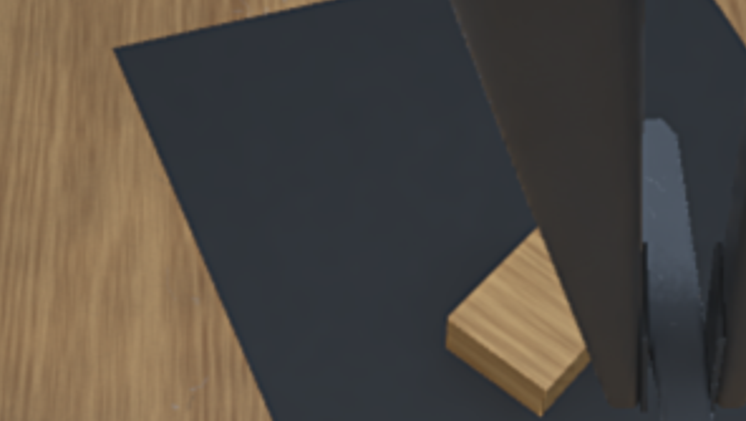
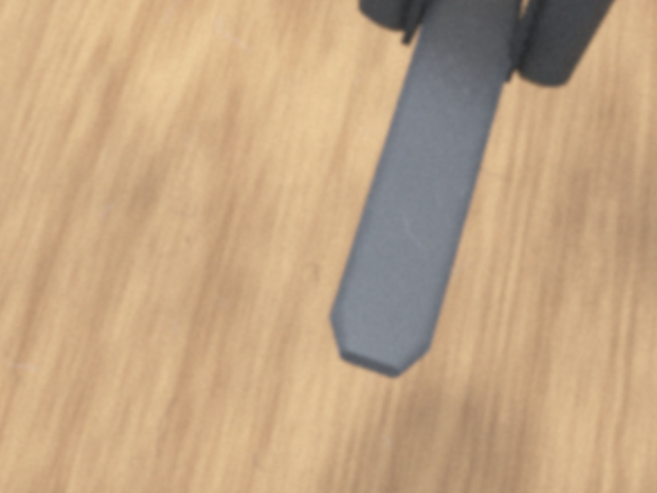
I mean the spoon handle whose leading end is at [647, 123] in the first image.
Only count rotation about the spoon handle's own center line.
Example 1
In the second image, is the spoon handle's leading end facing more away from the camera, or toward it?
Toward
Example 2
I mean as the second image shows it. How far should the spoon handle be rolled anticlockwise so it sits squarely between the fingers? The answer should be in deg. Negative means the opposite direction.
+3
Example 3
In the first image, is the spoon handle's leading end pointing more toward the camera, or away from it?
Away
